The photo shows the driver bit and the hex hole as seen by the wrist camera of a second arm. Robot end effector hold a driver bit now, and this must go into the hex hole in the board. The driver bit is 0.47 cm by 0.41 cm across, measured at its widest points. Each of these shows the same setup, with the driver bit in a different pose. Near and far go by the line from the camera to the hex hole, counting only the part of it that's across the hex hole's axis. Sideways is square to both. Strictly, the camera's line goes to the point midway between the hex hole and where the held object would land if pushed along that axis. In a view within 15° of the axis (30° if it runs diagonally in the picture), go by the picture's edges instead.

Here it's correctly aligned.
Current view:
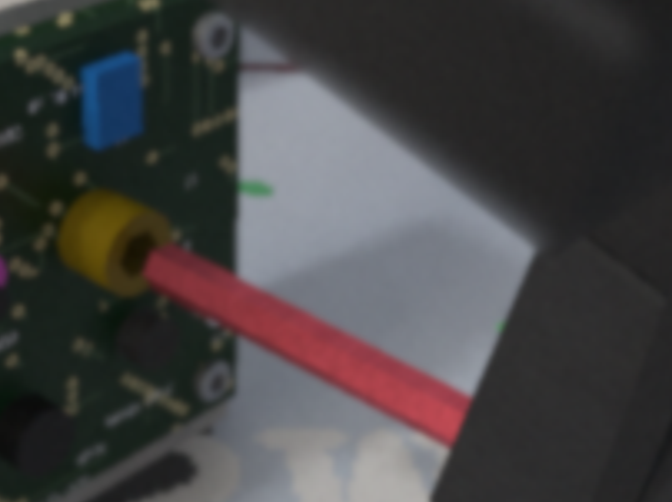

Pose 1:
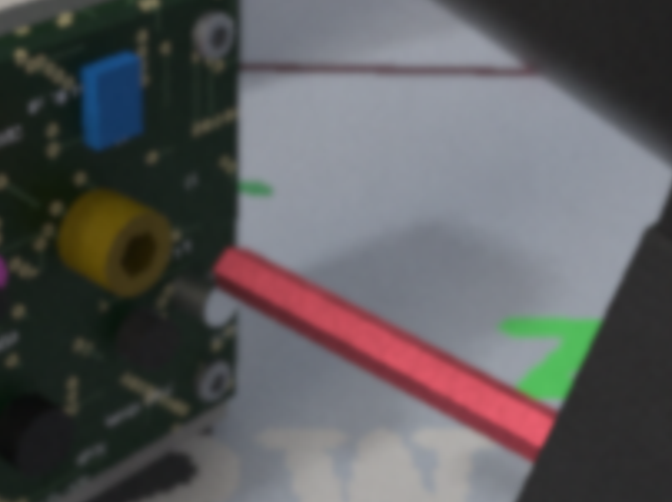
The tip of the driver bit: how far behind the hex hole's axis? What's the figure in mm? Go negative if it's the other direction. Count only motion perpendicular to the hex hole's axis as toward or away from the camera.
2

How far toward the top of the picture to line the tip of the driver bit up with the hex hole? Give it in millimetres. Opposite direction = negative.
-3

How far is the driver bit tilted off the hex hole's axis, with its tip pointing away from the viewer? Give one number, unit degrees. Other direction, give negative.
1
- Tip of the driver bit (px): (229, 267)

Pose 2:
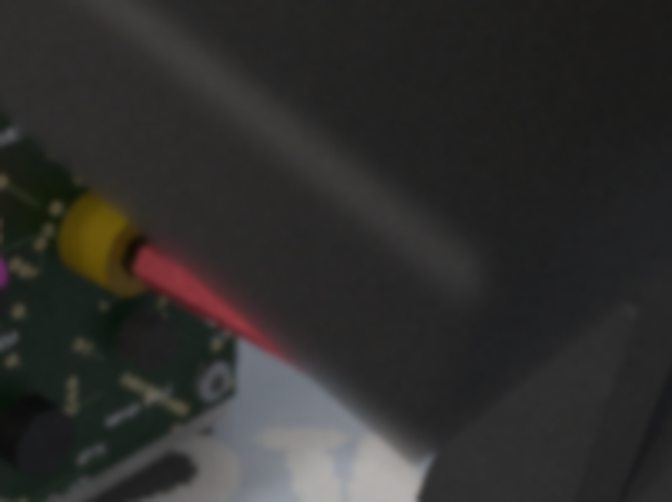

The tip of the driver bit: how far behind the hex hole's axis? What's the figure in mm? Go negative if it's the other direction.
0

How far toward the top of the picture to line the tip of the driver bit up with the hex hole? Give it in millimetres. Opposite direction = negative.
0

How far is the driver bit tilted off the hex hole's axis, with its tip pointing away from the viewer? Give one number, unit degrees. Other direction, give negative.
0
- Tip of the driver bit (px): (149, 260)

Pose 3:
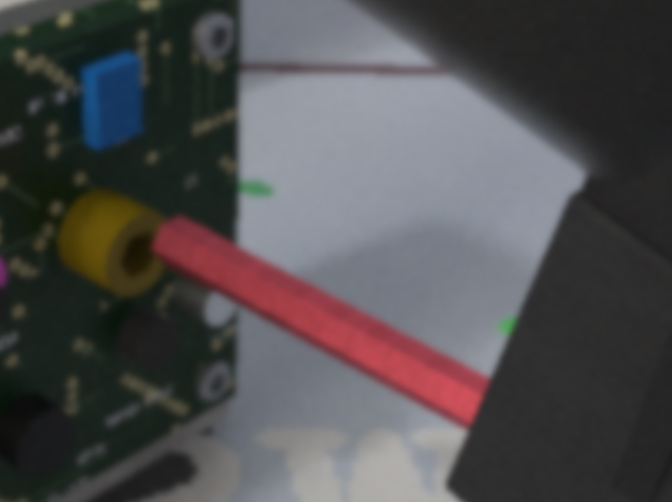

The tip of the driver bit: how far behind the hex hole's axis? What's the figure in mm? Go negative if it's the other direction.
-2

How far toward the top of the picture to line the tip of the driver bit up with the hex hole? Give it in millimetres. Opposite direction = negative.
-3

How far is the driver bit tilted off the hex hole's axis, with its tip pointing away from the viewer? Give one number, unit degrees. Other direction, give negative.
-2
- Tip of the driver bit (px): (168, 238)

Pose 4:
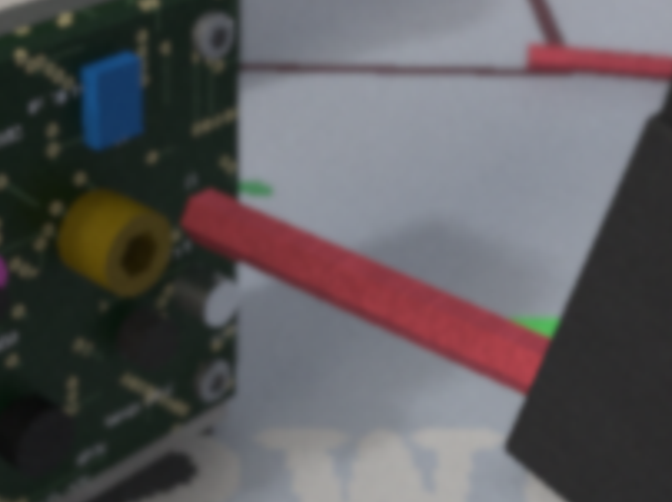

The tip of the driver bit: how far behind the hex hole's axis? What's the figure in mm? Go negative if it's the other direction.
-9

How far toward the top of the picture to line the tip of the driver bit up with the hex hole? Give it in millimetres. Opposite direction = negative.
-6

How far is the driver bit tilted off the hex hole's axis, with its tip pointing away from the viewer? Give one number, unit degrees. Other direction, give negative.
2
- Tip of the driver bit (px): (199, 213)

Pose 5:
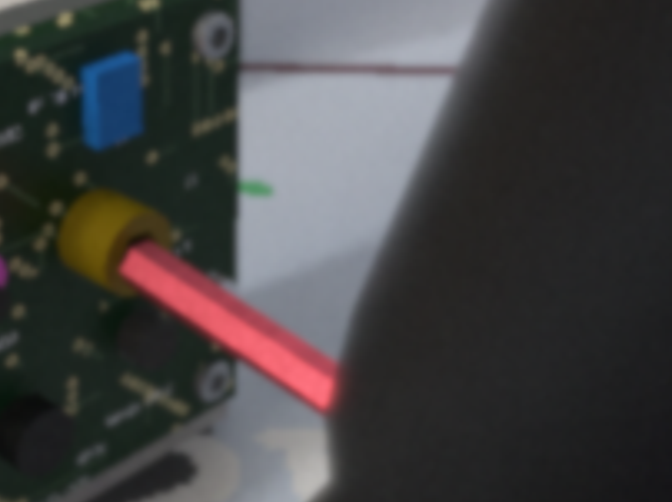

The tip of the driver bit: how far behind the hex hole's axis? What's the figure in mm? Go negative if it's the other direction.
-1

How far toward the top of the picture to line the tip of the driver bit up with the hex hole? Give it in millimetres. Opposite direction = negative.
1

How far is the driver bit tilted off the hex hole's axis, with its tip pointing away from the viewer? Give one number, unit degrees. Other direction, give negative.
-9
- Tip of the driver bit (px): (135, 260)

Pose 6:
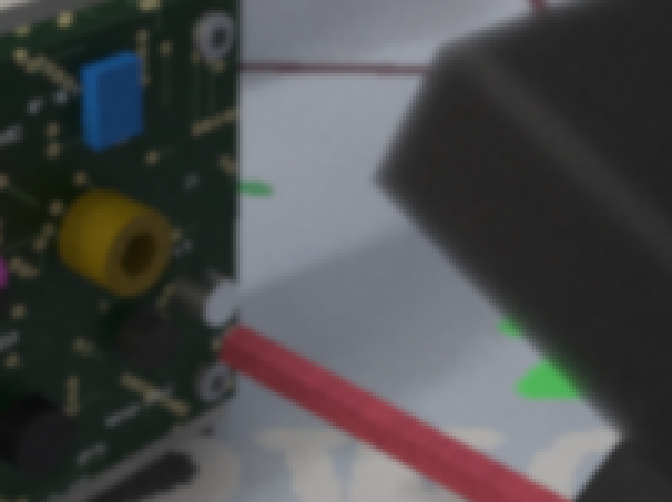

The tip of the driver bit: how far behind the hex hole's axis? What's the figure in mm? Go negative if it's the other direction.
9

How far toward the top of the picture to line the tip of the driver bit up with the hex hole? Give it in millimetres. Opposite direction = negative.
3

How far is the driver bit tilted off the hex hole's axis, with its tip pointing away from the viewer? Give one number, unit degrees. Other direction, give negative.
0
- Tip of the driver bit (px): (234, 344)
